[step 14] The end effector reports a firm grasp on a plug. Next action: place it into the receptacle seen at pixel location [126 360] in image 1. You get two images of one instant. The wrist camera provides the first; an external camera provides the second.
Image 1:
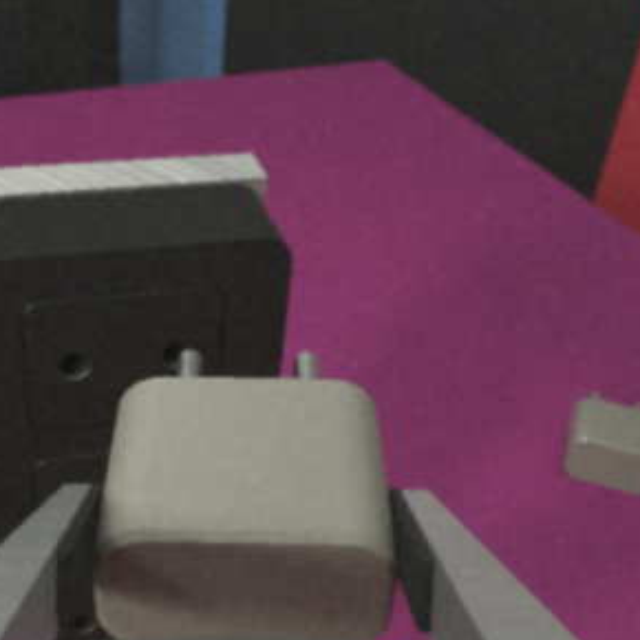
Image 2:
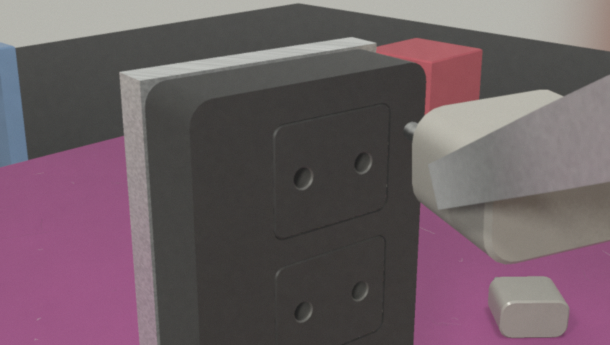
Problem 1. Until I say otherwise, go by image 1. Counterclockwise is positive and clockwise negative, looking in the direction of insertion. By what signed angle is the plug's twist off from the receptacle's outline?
+3°
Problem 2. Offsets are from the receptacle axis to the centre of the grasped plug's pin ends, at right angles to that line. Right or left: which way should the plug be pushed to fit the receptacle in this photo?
It should be pushed to the left.
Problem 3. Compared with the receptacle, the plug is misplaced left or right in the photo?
Right
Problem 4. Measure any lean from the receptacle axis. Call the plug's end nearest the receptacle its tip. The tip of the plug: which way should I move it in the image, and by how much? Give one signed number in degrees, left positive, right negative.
16°
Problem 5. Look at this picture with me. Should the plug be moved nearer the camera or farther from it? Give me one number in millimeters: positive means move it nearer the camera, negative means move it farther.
-8.7 mm
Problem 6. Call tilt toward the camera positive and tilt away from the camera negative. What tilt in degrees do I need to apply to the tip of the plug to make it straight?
+4°
